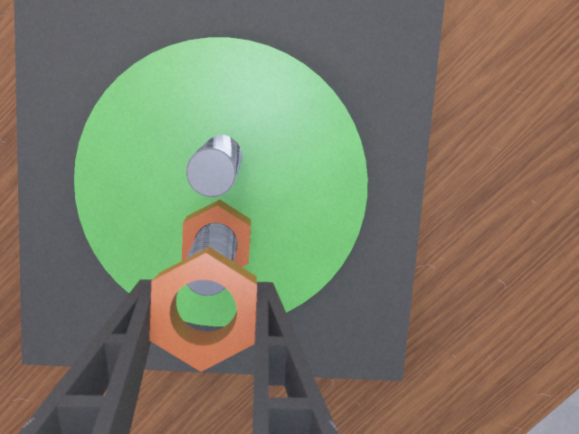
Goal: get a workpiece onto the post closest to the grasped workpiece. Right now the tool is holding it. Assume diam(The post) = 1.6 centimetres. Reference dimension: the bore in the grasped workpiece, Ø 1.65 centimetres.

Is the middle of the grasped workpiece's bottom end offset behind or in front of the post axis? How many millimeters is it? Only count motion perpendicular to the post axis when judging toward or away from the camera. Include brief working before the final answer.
Leading end at [207, 301], post at [206, 273]
Gap along the axis ≈ 33.6 mm
Pushed straight on, it lands at [216, 266]
Its miss has a component of 9.8 px toward the viewer
Scale that way ≈ 3.0 px/mm
Offset = 9.8 / 3.0 = 3.3 mm
=> 3.3 mm in front
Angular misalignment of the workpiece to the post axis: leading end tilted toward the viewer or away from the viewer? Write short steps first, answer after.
If it were straight, the workpiece would be seen about 20° from end-on
It's seen about 12° from end-on
Its back end leans 20 - 12 = 8° toward the viewer, so its leading end points away from the viewer
=> Away
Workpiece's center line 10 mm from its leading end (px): [204, 309]
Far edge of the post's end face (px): [201, 294]
